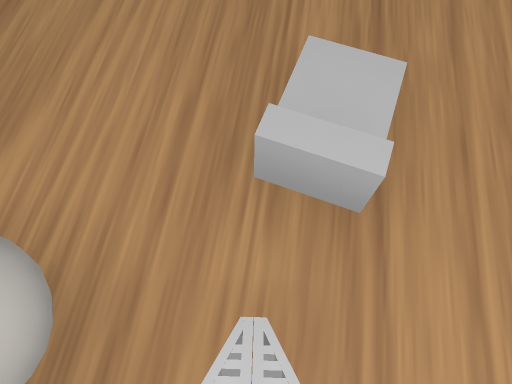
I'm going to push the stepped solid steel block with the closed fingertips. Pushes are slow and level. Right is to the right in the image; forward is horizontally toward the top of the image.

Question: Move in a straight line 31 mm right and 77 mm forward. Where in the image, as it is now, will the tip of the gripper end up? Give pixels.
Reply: [328, 137]

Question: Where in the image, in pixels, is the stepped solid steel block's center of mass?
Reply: [330, 123]

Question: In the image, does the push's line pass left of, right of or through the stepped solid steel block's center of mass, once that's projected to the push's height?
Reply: Through it

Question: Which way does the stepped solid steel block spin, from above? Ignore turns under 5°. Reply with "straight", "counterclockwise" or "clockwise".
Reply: straight
